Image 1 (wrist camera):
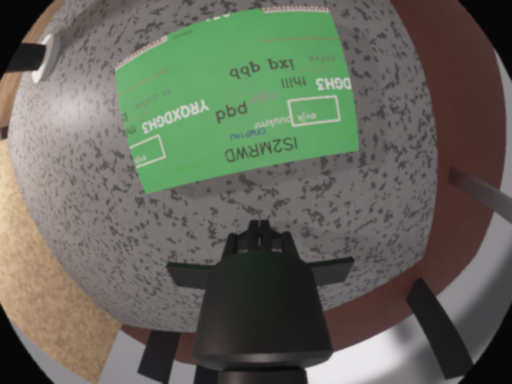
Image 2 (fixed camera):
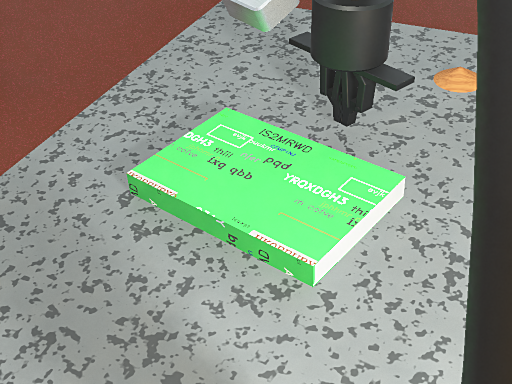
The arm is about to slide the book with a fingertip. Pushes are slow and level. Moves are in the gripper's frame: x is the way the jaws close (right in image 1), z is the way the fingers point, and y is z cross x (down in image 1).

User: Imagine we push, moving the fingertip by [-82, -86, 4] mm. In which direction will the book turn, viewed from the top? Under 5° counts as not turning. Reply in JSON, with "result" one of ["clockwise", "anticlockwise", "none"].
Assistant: {"result": "clockwise"}

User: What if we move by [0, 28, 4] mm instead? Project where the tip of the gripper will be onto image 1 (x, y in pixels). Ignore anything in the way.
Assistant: [259, 243]
